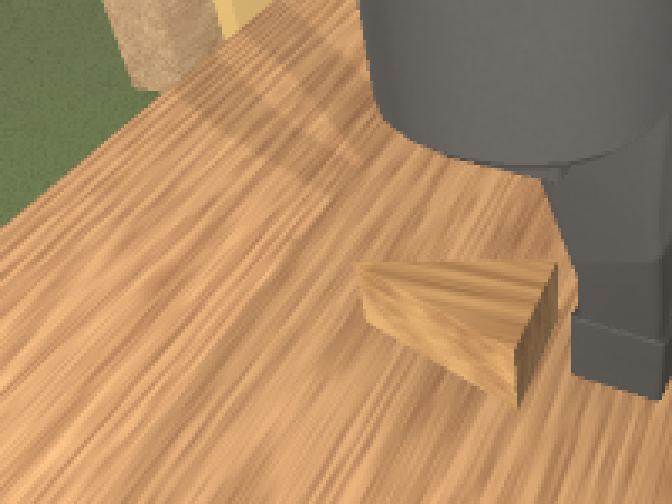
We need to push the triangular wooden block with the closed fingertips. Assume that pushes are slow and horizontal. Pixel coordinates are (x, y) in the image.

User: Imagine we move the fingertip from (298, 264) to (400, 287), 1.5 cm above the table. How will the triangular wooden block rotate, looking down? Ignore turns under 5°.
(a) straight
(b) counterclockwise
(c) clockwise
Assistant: a
